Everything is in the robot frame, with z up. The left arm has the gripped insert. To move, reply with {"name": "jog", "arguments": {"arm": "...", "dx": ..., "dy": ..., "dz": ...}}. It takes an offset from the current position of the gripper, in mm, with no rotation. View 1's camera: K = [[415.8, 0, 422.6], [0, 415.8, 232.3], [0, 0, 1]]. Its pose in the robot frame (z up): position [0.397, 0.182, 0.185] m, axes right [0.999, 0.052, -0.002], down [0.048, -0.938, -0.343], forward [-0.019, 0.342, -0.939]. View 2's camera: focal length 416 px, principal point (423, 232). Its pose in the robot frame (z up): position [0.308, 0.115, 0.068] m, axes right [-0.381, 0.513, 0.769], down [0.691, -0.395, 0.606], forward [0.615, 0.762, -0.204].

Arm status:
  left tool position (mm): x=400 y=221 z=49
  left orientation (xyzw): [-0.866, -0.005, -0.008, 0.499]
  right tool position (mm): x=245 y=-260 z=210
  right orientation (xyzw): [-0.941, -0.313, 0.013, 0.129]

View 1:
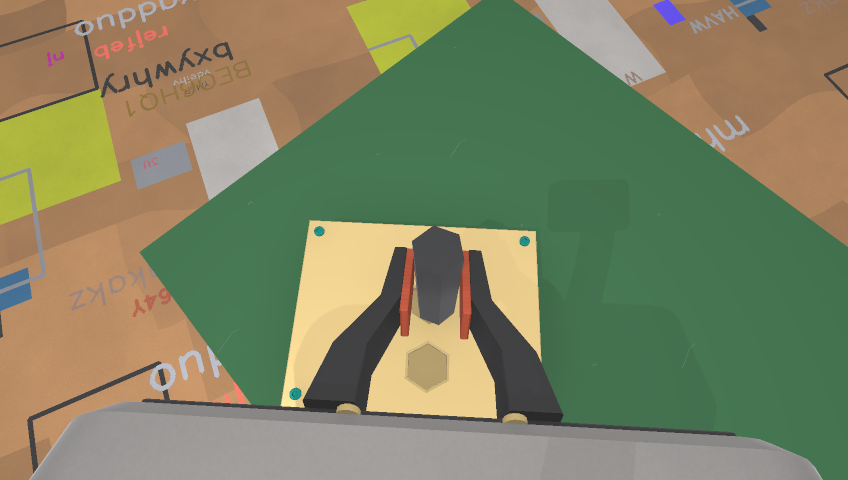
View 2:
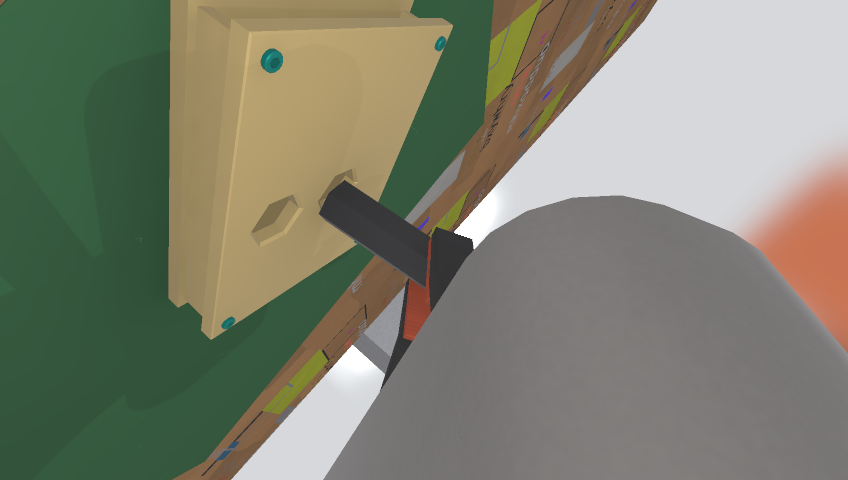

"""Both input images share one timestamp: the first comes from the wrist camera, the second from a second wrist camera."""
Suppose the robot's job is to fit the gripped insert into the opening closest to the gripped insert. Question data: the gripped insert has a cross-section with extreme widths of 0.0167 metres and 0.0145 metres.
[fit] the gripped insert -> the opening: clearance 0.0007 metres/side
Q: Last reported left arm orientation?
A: [-0.866, -0.005, -0.008, 0.499]

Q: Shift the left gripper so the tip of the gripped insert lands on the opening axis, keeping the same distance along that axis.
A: {"name": "jog", "arguments": {"arm": "left", "dx": -2, "dy": 3, "dz": 0}}

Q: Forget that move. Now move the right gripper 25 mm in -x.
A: {"name": "jog", "arguments": {"arm": "right", "dx": -25, "dy": 0, "dz": 0}}
